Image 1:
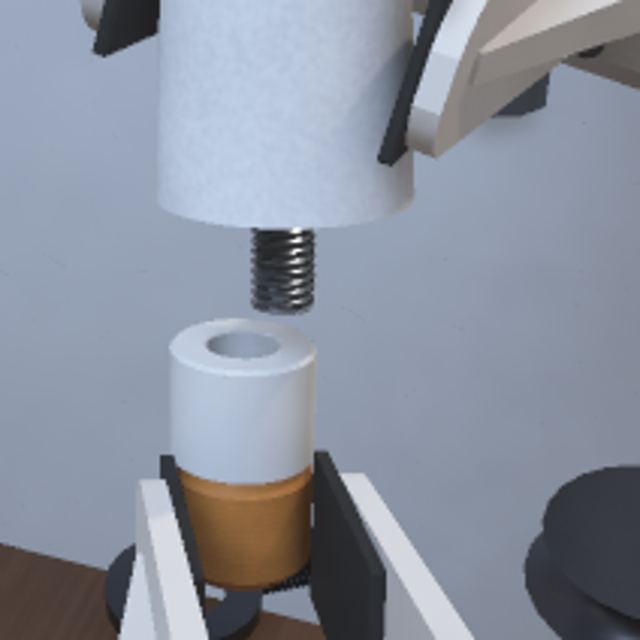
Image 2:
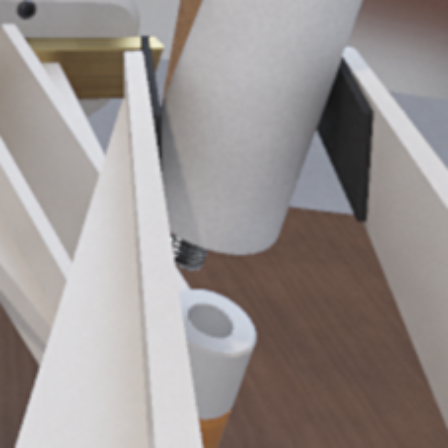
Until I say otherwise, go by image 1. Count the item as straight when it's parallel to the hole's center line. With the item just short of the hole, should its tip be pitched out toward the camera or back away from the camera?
Back away from the camera

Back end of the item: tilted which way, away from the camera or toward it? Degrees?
Away from the camera, 3°

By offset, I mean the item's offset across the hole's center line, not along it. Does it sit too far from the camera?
No.

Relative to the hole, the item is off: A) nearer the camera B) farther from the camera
A

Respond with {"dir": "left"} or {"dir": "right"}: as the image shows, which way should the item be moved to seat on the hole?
{"dir": "left"}

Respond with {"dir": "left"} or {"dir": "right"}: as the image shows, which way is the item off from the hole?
{"dir": "right"}
